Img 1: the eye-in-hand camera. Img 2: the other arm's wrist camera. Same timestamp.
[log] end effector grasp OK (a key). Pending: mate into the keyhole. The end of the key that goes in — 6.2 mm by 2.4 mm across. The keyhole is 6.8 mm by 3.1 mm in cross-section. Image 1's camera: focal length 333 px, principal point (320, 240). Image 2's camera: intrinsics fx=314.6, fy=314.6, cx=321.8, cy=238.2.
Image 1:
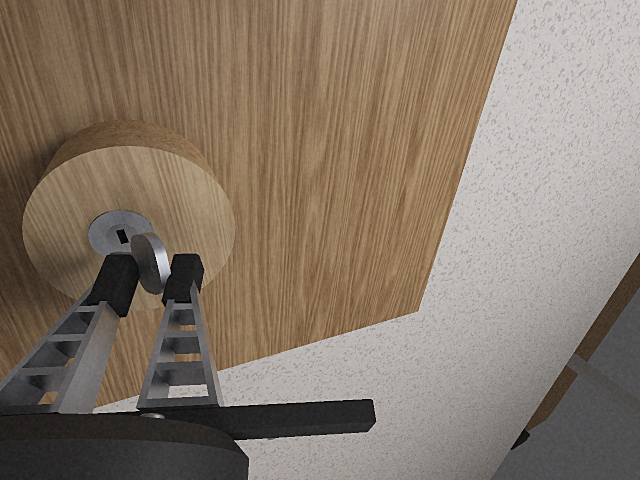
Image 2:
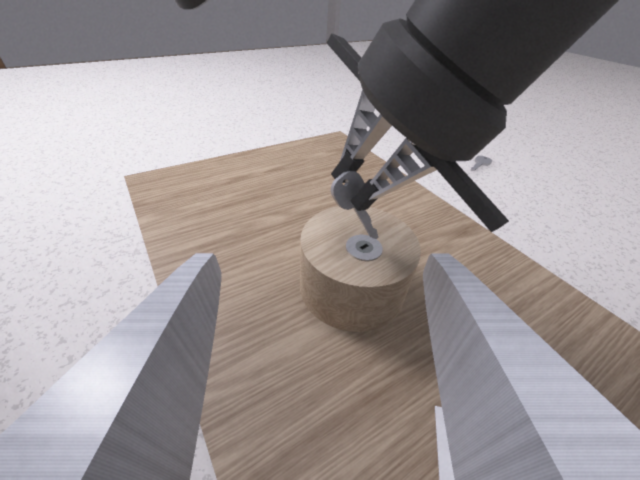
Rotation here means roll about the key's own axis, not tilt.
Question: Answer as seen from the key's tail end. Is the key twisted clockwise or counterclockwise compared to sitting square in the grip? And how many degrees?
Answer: counterclockwise, 12°
